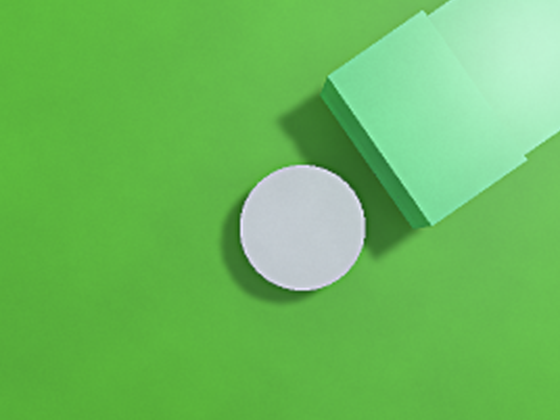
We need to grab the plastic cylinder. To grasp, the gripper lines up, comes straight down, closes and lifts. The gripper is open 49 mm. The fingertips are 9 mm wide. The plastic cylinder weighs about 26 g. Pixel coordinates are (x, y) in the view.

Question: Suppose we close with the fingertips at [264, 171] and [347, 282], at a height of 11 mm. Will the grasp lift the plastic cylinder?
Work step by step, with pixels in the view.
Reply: Way in: clear.
The fingers overlap it by 9 mm from their tips.
Width at the pads: 42 mm
Once gripped, the pads press on it head-on.
Weight: about 26 g
Center of mass: [301, 228], 2 mm horizontally from the middle of where it's gripped
The pads can hold that.
Answer: Yes
